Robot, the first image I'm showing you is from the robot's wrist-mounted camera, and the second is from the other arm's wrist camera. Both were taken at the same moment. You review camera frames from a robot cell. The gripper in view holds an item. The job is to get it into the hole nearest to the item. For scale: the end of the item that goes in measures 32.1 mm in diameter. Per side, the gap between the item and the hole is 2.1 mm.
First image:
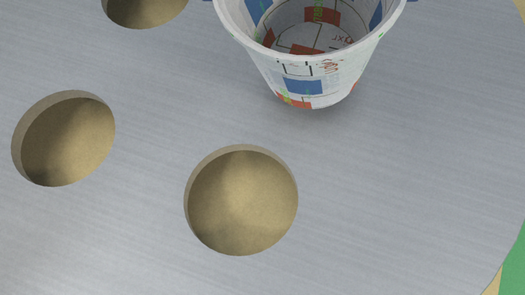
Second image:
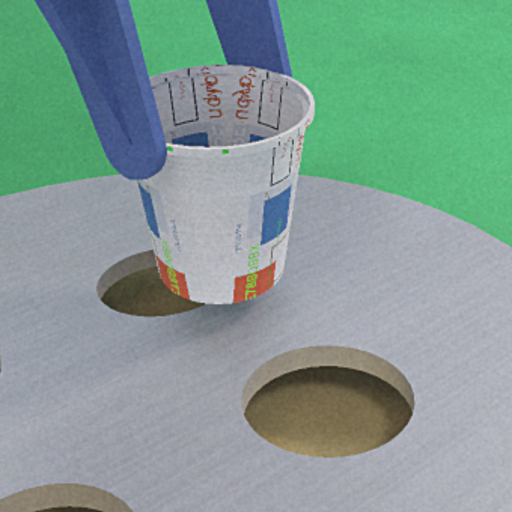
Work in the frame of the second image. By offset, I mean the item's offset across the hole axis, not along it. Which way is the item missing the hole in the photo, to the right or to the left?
It's missing it to the right.
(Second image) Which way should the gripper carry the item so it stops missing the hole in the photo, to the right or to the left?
It should carry it to the left.
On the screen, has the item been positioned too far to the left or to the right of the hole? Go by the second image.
It has been positioned too far to the right.
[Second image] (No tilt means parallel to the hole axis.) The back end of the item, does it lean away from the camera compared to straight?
No
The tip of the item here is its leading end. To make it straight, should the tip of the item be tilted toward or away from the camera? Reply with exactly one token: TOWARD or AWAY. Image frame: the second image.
TOWARD
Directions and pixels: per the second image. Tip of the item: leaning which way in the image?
Left
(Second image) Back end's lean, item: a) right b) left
a
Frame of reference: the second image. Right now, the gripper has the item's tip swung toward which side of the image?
Left
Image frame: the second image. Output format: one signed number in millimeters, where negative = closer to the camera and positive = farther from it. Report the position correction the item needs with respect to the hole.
11
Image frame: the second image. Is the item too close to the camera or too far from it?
Too close
